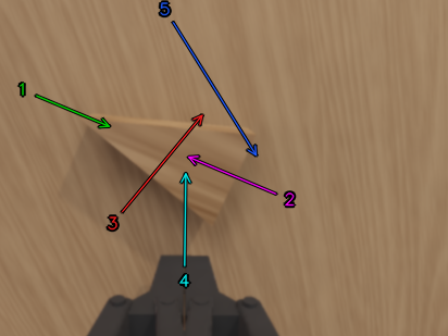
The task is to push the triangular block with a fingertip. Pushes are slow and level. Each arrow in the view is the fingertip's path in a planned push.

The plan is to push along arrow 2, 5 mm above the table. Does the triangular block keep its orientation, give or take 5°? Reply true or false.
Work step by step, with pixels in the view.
The push goes from (276, 193) to (188, 157).
In the view, it goes mostly left.
The center of mass is at (184, 157).
The push's line passes through the center of mass.
Pushing left, through the center of mass, slides it with almost no turn.
Answer: true
